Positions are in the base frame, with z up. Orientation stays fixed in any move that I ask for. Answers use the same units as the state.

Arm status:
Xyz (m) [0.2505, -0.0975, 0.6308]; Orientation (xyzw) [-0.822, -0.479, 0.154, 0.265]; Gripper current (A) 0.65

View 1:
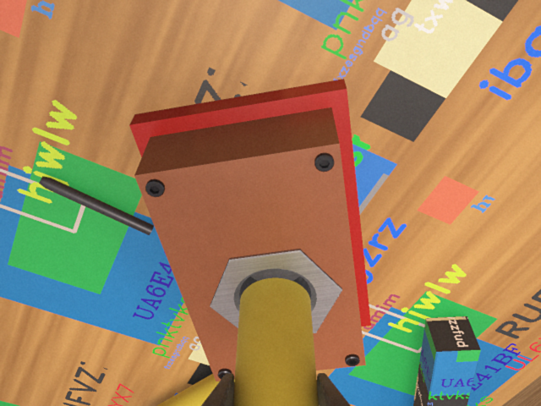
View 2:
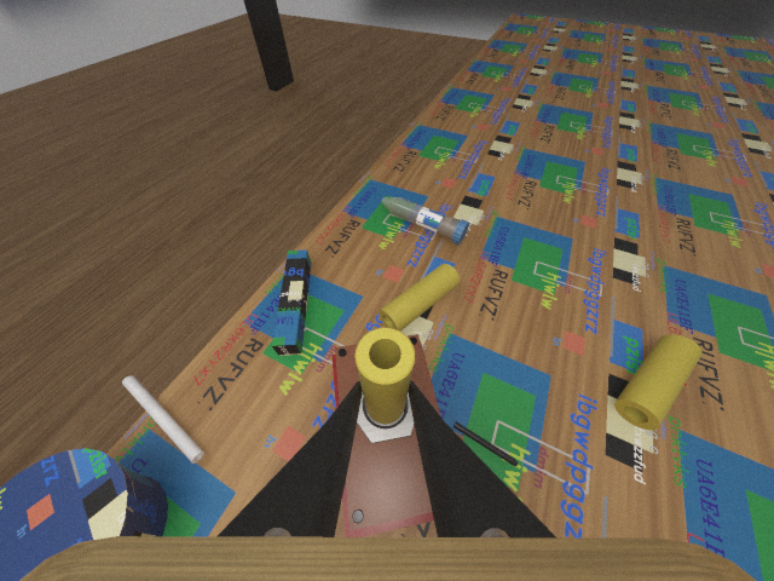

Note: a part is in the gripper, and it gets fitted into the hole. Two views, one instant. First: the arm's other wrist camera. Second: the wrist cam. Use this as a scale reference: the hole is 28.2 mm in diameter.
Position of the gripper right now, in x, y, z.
[0.2505, -0.0975, 0.6308]

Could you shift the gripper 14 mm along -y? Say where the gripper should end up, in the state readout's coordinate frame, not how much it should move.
[0.2505, -0.1115, 0.6308]
